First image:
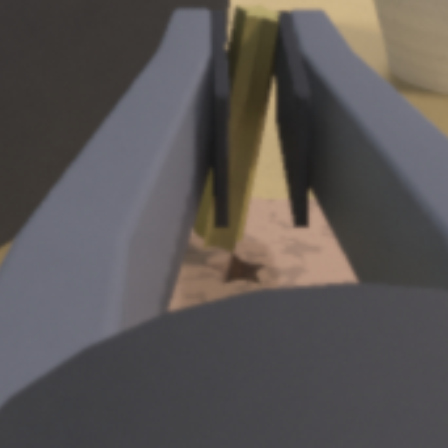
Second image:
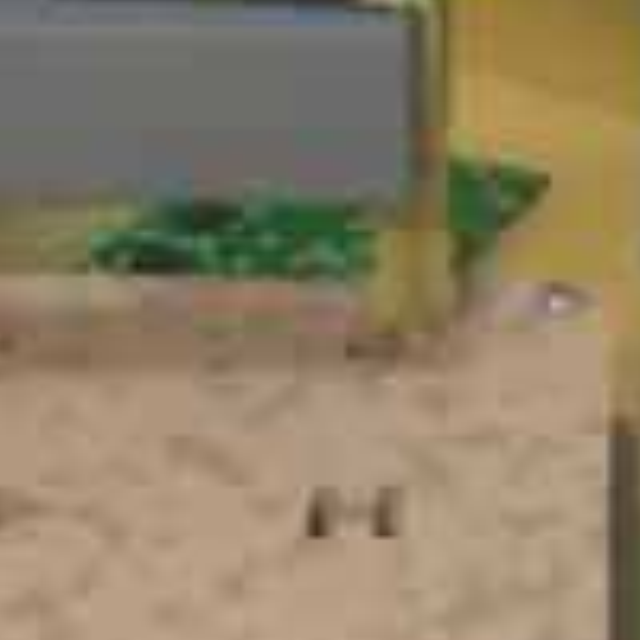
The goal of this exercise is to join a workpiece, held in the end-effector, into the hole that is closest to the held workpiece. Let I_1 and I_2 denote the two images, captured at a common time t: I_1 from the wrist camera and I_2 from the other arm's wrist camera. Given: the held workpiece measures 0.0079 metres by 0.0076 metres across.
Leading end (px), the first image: (218,240)
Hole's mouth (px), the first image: (237,270)
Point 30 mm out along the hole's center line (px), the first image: (251,83)
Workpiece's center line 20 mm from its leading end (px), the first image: (240,120)
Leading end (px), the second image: (415,308)
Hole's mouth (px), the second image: (379,344)
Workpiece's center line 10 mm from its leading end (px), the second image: (410,228)
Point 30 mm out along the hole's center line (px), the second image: (366,81)
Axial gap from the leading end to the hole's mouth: 0.29 cm
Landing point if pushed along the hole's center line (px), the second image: (416,332)
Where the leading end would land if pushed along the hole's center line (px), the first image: (216,257)
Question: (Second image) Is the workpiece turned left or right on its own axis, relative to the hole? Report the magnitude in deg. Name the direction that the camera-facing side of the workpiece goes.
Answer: 7° left
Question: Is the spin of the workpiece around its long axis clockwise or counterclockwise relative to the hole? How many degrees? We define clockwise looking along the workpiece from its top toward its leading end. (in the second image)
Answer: 7° clockwise
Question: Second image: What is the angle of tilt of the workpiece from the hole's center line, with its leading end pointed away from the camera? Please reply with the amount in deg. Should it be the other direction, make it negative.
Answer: 6
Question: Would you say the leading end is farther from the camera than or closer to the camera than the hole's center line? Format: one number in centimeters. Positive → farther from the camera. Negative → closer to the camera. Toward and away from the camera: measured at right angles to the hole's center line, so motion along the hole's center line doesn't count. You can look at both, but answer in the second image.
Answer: 0.24
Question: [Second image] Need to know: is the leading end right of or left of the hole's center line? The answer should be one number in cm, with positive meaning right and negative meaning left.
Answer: 0.40
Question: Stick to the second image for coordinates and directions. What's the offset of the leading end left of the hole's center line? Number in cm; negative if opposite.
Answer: -0.40
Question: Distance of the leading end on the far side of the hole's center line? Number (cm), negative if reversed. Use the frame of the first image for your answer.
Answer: 0.32
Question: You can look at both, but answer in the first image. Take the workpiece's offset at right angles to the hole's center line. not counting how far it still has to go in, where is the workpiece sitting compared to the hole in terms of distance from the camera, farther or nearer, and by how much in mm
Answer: farther, 3.2 mm
